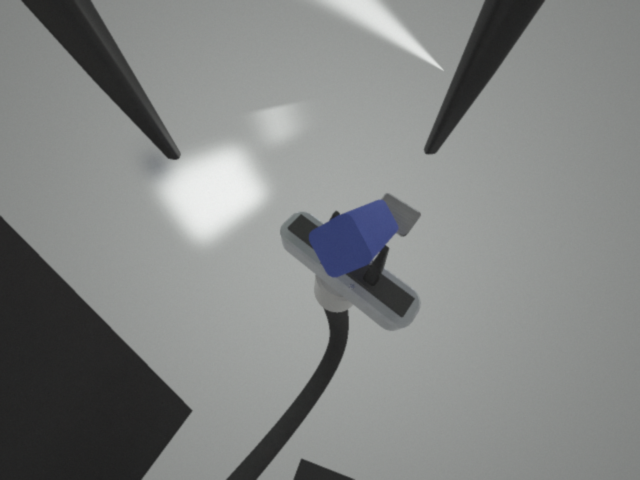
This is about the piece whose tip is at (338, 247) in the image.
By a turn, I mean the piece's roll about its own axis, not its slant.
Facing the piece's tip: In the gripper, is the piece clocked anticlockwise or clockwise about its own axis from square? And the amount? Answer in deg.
clockwise, 28°
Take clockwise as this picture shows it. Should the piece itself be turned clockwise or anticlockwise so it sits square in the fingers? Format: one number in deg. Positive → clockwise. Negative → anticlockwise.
-28
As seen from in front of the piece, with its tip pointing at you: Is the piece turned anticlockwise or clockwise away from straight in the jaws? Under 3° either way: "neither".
clockwise
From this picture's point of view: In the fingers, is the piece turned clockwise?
yes
